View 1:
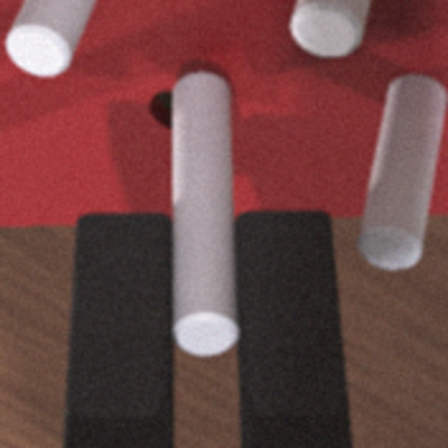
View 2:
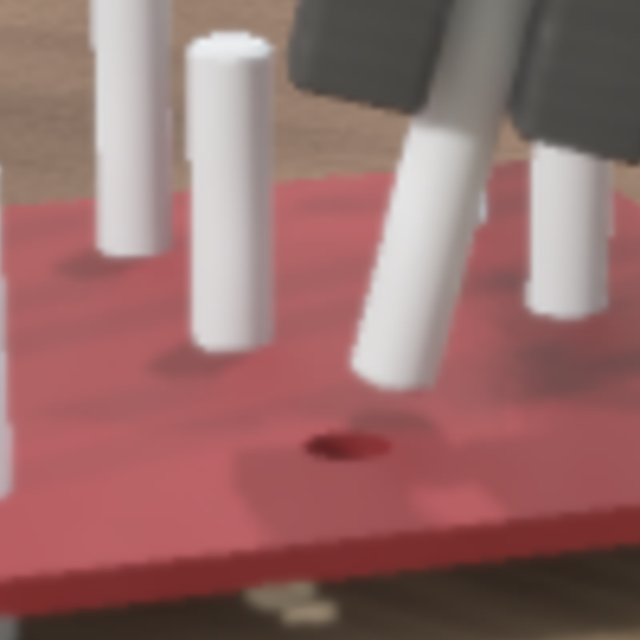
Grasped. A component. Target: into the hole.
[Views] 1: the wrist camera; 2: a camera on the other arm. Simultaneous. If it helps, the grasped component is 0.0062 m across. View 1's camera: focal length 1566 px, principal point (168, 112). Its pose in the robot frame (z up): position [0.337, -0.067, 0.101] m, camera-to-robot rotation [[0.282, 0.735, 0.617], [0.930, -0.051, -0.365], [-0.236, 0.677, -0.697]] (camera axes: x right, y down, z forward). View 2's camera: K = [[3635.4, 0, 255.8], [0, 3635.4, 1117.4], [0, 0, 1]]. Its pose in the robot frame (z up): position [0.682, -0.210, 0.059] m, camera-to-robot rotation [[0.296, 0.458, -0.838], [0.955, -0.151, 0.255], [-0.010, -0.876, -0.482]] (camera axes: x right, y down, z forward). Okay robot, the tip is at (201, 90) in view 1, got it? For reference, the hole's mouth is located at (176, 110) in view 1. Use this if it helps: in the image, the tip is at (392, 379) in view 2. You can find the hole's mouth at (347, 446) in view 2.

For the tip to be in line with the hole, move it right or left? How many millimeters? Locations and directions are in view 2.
Left, 3.2 mm
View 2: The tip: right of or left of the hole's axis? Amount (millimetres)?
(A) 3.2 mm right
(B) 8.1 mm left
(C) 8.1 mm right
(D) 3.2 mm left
A
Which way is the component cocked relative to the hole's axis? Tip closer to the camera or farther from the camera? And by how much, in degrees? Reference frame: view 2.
Closer, 1°
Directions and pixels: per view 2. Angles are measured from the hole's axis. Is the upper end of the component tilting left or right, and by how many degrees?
Right, 13 degrees
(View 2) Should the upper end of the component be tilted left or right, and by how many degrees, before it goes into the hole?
Left, 13 degrees
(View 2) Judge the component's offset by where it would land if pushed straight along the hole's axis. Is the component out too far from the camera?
Yes
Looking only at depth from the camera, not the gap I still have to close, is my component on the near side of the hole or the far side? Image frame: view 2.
It's on the far side.
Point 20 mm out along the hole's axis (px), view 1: (131, 240)
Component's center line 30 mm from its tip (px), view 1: (204, 306)
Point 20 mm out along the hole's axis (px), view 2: (347, 163)
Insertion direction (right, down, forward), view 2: [0.01, 0.88, 0.48]
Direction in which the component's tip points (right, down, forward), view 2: [-0.22, 0.86, 0.47]
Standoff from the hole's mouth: 2.8 mm
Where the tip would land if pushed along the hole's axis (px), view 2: (392, 417)
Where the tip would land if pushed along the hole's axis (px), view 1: (206, 73)
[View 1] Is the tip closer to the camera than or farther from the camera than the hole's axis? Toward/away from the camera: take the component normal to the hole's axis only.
Closer
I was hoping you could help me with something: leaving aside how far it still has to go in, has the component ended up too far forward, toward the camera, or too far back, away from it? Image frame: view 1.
forward
